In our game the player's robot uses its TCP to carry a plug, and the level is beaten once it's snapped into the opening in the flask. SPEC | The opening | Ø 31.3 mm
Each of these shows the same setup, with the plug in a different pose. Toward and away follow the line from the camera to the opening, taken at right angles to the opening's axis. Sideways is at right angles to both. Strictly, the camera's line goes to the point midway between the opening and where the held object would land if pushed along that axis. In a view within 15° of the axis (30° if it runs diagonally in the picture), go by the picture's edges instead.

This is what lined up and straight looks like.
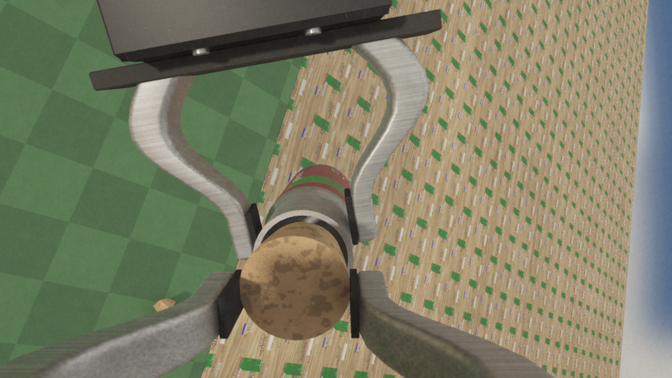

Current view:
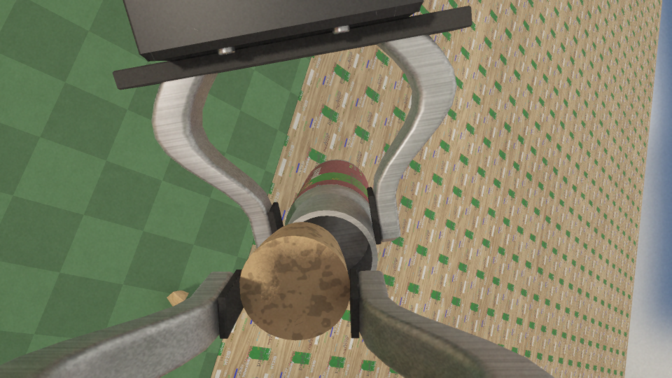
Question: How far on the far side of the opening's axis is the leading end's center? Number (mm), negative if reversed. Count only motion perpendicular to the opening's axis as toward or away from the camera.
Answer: 2.0
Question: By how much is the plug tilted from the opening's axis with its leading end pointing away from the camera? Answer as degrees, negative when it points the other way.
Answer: 2
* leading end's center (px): (302, 260)
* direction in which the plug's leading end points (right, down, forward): [0.01, -0.19, 0.98]

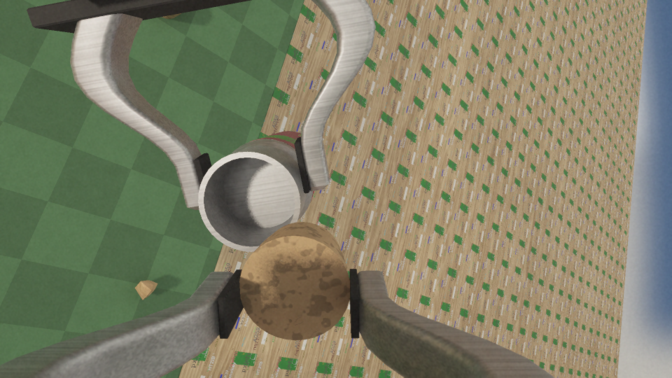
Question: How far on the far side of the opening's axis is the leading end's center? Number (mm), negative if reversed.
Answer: 8.1
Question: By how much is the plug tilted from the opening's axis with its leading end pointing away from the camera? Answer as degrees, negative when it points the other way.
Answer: 0
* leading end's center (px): (302, 260)
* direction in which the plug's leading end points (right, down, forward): [0.01, -0.19, 0.98]

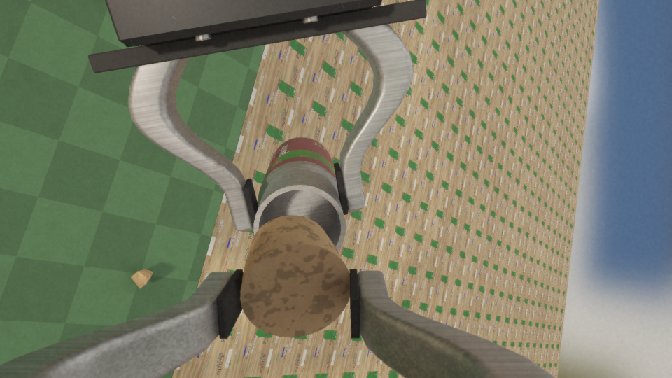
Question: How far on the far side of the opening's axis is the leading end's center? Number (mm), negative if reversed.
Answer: 1.5
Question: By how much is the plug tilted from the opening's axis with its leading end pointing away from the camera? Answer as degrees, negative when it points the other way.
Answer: -6
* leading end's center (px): (289, 251)
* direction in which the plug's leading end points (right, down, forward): [-0.20, -0.37, 0.91]

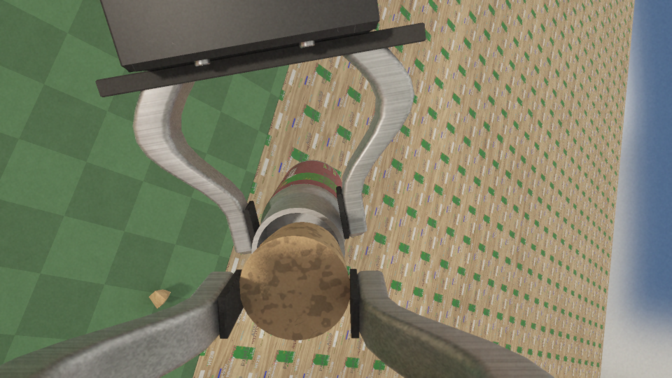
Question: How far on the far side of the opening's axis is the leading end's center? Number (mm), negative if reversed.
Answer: -2.6
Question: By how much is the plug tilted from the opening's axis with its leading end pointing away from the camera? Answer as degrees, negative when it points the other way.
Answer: 1
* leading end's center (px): (302, 260)
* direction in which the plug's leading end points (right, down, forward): [0.01, -0.19, 0.98]

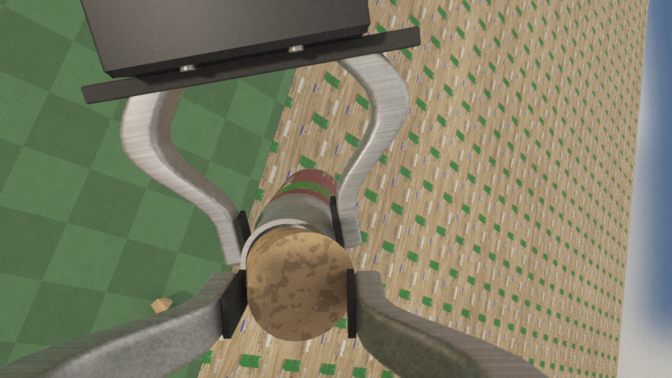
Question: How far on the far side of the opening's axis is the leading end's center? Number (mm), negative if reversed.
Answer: -2.4
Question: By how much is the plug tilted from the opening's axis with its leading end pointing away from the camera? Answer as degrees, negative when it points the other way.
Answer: 13
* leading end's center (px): (286, 265)
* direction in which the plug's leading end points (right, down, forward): [-0.33, -0.08, 0.94]
